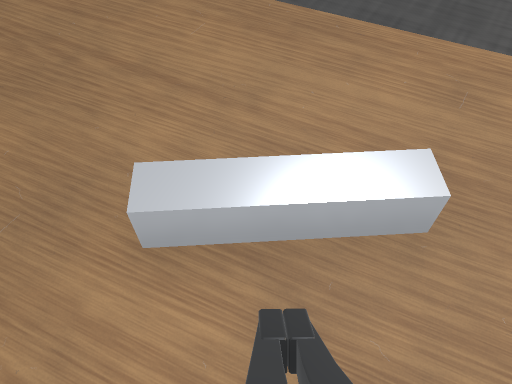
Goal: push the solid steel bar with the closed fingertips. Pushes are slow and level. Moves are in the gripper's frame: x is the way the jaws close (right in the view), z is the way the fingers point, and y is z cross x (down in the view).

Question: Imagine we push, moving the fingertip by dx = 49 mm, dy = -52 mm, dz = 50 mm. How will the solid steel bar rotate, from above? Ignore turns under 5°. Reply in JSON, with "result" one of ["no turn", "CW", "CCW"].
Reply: {"result": "CCW"}

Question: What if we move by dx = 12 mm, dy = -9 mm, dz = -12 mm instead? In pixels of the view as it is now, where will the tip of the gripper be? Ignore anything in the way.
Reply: (322, 314)

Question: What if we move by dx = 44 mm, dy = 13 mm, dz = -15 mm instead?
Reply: (426, 380)

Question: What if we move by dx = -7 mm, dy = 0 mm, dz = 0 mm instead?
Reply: (262, 324)

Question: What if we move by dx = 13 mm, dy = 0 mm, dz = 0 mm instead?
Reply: (321, 323)
